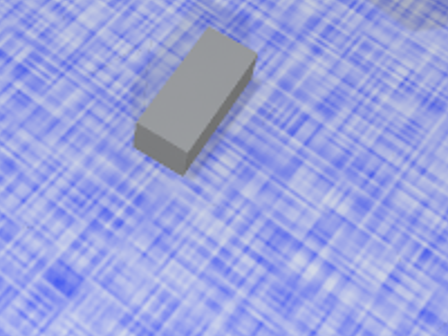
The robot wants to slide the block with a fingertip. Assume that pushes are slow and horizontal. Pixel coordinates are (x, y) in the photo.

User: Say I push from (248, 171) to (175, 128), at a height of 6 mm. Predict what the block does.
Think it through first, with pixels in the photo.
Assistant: In the photo, it goes mostly left.
The center of mass is at (195, 99).
The push's line passes below the center of mass.
Pushing left, below the center of mass, turns it clockwise.
Answer: It slides, and turns clockwise by about 25° (seen from above).
